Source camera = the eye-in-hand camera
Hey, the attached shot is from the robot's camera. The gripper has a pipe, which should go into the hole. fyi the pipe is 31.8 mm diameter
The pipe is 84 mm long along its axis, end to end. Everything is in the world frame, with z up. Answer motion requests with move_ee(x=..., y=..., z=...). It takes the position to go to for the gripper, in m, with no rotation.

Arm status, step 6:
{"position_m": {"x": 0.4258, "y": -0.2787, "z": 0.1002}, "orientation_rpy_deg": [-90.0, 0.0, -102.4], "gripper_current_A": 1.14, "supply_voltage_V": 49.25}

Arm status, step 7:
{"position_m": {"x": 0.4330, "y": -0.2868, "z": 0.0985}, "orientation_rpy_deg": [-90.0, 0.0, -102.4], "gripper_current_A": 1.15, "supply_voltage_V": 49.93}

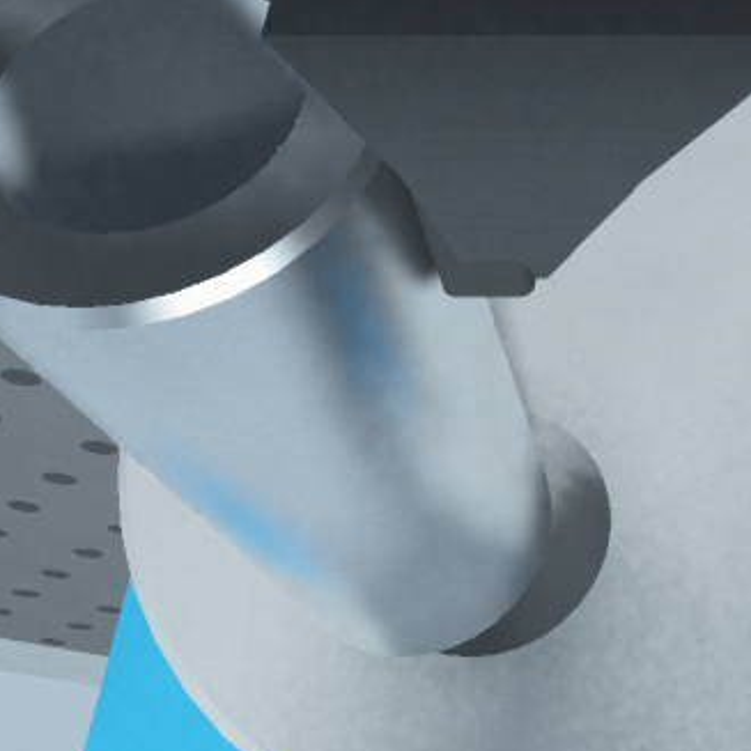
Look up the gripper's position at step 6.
{"x": 0.4258, "y": -0.2787, "z": 0.1002}

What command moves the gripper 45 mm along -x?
move_ee(x=0.3880, y=-0.2868, z=0.0985)
